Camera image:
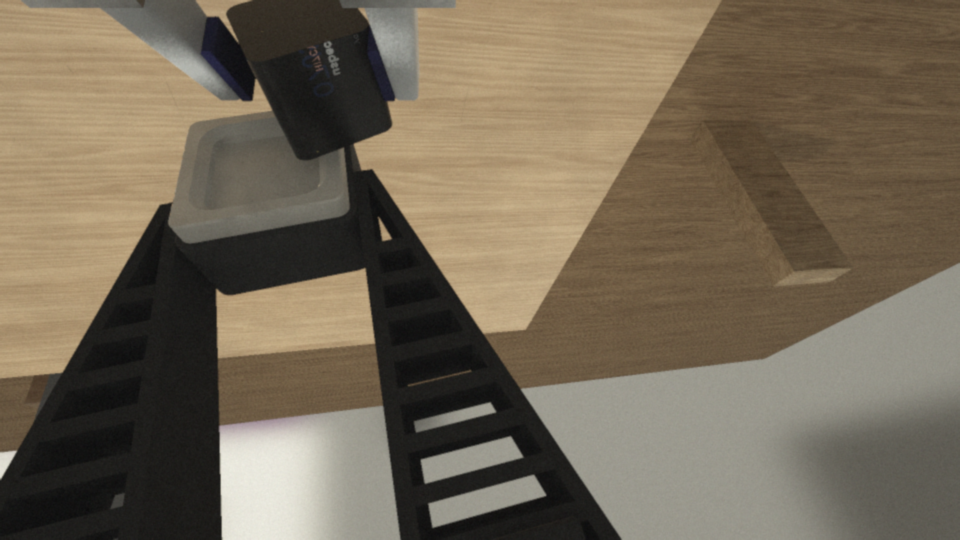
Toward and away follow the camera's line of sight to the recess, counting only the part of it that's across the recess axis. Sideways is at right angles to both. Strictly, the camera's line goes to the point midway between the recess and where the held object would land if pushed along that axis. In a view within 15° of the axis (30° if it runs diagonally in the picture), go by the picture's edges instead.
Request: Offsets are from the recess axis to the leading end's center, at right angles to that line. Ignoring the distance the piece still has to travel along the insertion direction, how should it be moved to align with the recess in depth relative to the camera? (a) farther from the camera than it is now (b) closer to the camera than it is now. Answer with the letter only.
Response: b
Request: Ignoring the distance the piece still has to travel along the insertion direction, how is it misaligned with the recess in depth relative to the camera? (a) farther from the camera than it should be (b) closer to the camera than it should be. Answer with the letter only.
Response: a
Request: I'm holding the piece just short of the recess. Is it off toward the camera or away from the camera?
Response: It's off away from the camera.
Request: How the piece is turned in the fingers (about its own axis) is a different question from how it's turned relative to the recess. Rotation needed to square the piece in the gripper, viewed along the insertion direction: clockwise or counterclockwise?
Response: Clockwise
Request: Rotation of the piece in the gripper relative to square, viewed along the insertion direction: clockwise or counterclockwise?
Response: Counterclockwise
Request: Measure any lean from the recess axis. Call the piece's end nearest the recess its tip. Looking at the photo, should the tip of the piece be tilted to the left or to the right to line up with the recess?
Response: To the left.
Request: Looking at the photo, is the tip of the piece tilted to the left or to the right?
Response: To the right.
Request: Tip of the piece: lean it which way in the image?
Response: Left
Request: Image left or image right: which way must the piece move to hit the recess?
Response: Image left
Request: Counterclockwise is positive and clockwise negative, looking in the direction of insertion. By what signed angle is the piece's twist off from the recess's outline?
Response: +15°
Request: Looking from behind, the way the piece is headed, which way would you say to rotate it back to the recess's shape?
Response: Clockwise.
